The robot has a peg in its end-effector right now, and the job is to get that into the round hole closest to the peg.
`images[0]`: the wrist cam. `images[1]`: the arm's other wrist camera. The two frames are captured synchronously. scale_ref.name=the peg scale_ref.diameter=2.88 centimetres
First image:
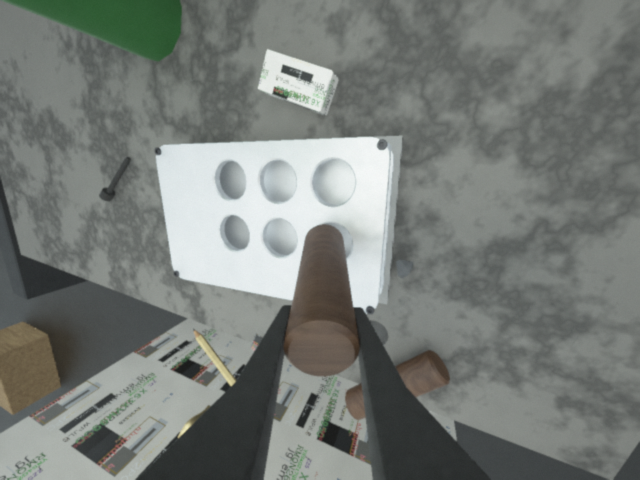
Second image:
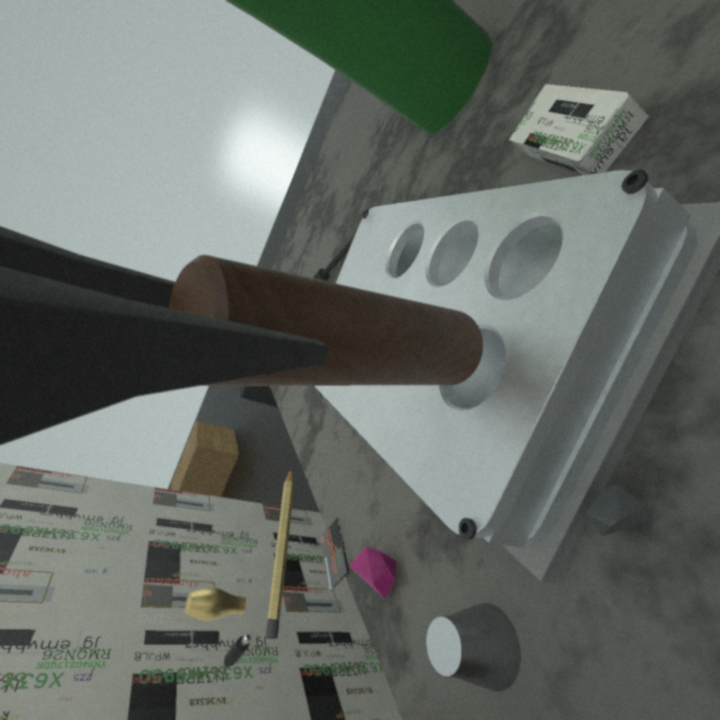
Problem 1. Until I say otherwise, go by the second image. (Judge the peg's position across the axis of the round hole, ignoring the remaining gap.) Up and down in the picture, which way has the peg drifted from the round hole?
Up

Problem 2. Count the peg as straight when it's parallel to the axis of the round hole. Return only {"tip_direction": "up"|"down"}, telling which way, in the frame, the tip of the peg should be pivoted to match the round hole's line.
{"tip_direction": "down"}

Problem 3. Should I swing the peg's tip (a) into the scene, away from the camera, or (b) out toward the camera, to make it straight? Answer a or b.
b

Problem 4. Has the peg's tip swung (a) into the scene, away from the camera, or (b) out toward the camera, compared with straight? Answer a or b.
a

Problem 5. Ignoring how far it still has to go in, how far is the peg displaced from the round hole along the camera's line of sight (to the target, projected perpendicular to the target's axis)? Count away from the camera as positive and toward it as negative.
+2.2 mm

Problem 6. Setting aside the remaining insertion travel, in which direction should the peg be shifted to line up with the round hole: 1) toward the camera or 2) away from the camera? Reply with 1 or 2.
1
